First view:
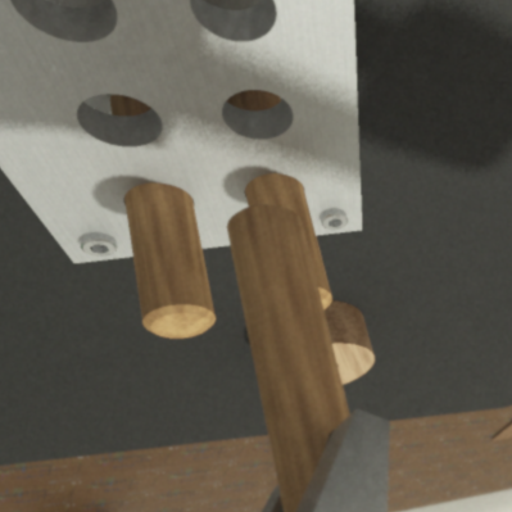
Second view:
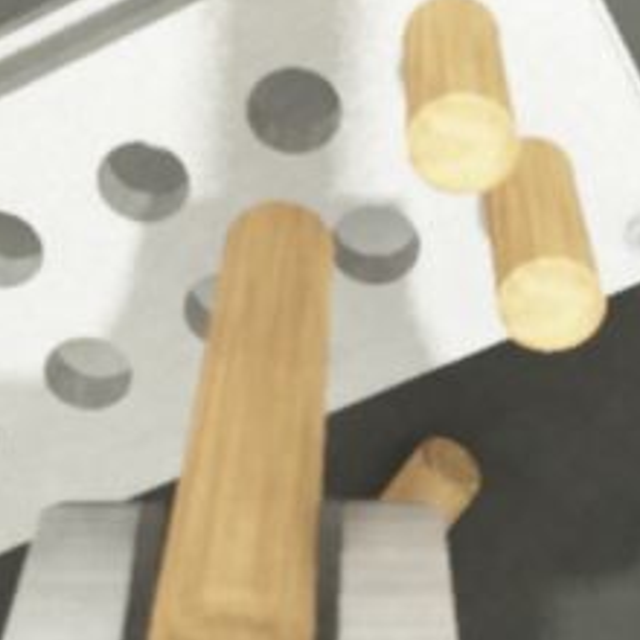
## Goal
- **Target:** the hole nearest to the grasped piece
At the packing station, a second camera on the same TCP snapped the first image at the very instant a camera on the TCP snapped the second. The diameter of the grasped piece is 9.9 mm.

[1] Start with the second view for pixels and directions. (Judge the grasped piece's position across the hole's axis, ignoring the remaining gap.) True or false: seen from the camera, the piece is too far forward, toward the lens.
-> False
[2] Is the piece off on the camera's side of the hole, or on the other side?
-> the other side
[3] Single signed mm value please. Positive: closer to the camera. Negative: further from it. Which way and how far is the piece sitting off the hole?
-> -3
